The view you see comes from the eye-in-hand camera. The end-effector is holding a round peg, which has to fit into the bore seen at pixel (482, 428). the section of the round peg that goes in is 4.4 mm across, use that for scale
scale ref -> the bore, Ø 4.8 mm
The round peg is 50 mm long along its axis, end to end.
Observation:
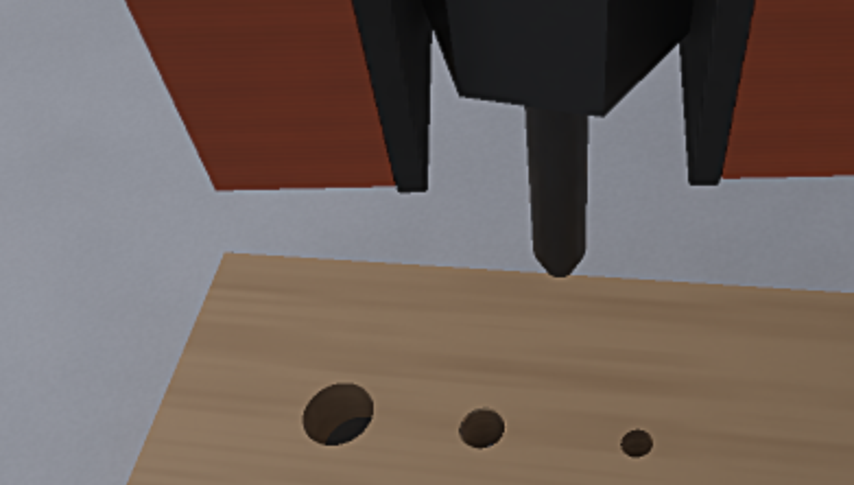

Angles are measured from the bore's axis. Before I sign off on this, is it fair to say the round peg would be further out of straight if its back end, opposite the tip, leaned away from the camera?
No

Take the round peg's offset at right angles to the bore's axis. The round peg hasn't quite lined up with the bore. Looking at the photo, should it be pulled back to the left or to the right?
It should be pulled back to the left.

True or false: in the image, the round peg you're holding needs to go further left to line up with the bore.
True

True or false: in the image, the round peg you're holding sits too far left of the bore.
False

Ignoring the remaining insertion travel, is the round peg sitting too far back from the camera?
No.

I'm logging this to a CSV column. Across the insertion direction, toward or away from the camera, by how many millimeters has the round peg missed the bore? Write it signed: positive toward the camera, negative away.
5

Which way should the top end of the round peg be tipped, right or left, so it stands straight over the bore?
It should be tipped left.
